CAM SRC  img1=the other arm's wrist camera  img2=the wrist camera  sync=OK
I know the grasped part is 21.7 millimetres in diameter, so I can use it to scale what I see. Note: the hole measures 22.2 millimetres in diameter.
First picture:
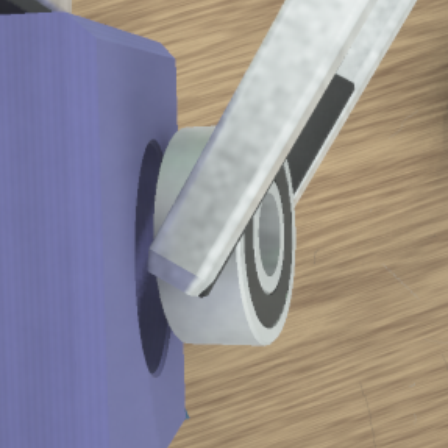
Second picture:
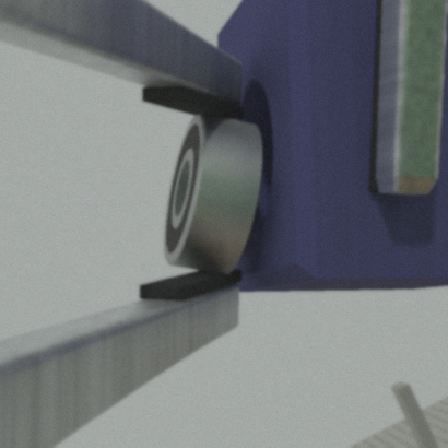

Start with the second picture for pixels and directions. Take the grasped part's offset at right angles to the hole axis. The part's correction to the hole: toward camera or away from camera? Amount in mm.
Away from camera, 2.6 mm.
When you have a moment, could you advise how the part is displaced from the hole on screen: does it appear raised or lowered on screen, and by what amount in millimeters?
Lowered, 5.9 mm
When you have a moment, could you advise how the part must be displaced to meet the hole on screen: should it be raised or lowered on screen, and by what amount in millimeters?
Raised, 5.9 mm
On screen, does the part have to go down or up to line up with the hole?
Up
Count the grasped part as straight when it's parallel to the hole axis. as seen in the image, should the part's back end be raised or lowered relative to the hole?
it should be lowered.
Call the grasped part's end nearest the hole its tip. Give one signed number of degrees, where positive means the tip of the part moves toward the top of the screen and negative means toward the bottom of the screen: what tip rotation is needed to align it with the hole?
10
